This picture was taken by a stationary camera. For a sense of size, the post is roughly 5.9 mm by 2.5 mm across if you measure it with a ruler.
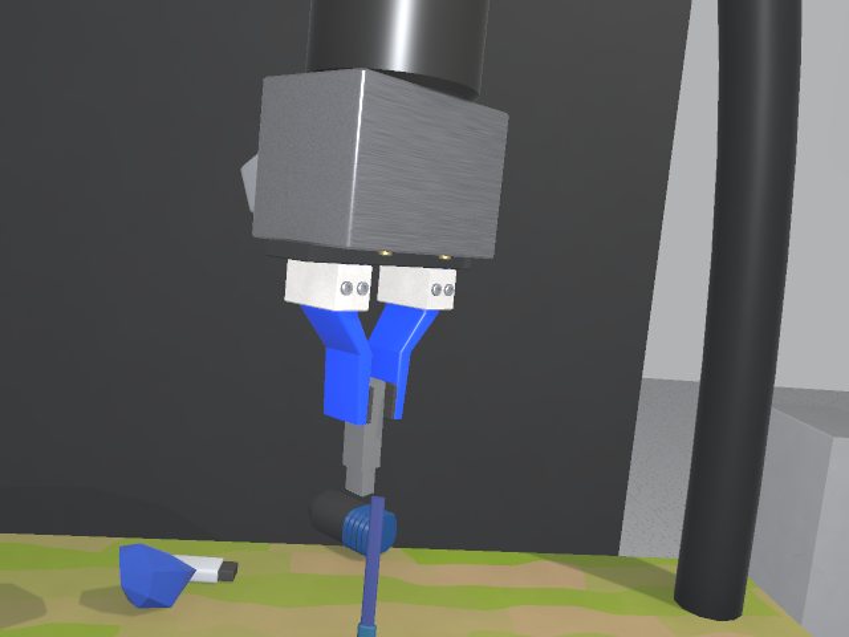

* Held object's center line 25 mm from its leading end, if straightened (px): (364, 433)
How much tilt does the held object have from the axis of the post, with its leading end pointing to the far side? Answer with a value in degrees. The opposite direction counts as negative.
+3
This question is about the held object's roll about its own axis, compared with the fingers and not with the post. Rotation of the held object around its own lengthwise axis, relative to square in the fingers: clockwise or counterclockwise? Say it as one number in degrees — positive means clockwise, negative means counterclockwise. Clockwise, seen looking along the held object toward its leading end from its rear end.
0
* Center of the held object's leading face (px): (359, 491)
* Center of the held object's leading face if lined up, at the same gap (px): (378, 493)
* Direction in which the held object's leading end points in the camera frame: [-0.08, 0.98, 0.20]
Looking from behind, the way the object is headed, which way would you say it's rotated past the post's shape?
Clockwise.
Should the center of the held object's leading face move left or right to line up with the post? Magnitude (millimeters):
Right, 7.9 mm
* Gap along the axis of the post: 1.9 mm
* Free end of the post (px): (378, 497)
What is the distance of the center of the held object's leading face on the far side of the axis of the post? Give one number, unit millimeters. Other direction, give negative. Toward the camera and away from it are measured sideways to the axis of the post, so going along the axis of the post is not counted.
+1.1
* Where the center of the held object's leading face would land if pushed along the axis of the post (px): (359, 495)
